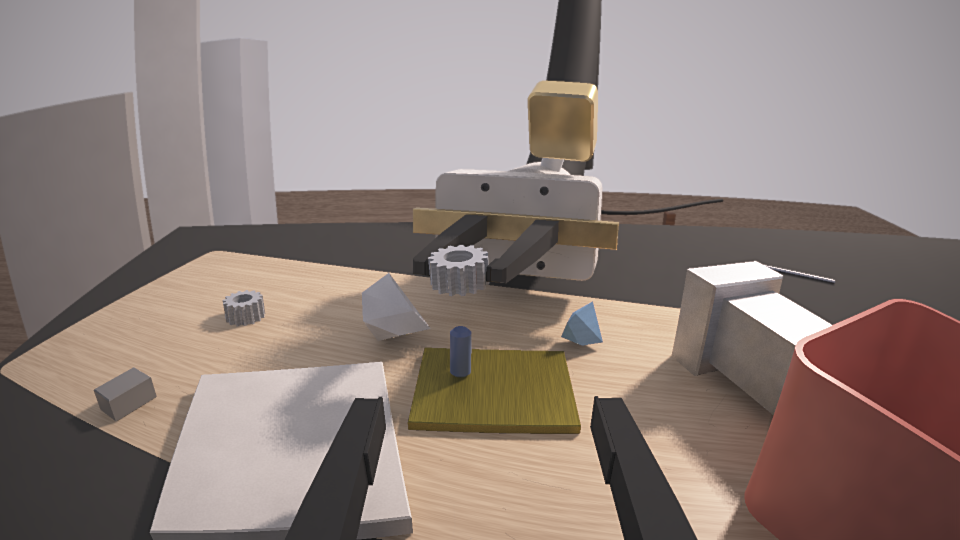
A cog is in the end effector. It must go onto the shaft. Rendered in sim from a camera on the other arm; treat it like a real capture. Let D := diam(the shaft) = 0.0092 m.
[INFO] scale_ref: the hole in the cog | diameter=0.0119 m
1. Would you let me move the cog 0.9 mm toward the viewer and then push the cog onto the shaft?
No. That move goes the wrong way. Tilt the cog's upper end 3.8 deg to the right and 3.3 deg away from the viewer, pivoting on its lower end. Move the cog 0.9 mm away from the viewer. Then slide it straight on.
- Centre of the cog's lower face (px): [460, 282]
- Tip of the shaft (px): [460, 329]
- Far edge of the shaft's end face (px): [460, 326]
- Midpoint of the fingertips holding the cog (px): [457, 271]
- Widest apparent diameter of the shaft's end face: 15 px
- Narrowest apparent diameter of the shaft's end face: 7 px
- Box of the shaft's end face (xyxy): [453, 326, 467, 332]
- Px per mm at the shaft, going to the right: 2.4
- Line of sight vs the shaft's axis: 62.5 deg
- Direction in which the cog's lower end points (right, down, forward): [0.04, 0.90, 0.43]
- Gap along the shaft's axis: 21.7 mm
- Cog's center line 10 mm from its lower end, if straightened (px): [460, 259]
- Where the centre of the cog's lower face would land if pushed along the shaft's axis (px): [459, 330]
